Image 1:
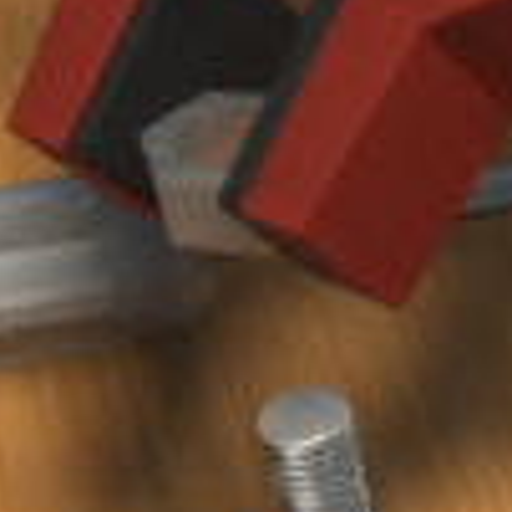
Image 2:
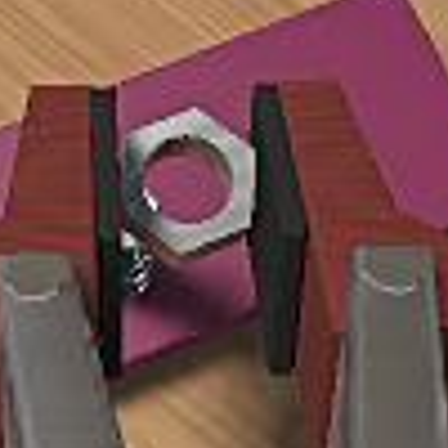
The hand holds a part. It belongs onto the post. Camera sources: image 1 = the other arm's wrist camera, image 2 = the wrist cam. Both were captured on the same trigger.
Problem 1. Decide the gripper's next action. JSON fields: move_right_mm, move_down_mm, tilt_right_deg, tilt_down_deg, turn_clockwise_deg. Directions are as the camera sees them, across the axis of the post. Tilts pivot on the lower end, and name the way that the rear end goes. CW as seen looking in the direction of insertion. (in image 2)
{"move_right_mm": -5.2, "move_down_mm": -3.2, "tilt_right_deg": -1, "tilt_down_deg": 0, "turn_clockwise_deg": 0}
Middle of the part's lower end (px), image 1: (241, 205)
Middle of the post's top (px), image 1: (303, 414)
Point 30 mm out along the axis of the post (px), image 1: (239, 132)
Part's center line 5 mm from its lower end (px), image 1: (229, 156)
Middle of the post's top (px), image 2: (126, 215)
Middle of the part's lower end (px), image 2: (182, 198)
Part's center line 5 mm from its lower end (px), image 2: (186, 184)
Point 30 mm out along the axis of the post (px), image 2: (134, 133)
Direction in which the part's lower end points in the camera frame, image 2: [-0.02, 0.38, 0.93]
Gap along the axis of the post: 18.8 mm
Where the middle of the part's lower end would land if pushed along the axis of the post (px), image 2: (171, 242)
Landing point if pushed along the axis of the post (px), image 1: (280, 374)
